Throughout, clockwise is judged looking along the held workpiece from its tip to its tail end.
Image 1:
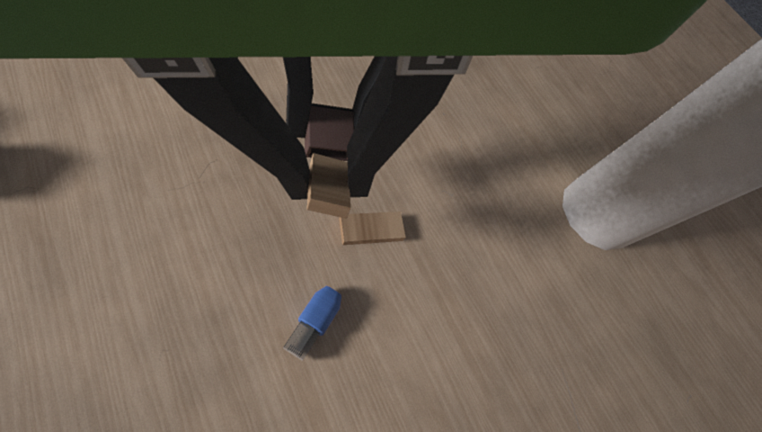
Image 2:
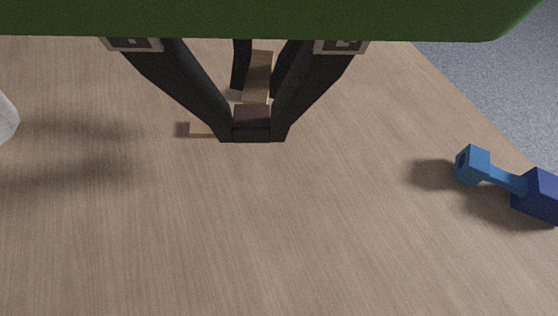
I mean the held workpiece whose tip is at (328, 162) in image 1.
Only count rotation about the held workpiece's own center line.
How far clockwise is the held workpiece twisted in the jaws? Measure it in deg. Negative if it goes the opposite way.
-19
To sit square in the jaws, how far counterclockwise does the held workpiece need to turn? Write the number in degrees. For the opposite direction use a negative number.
-19
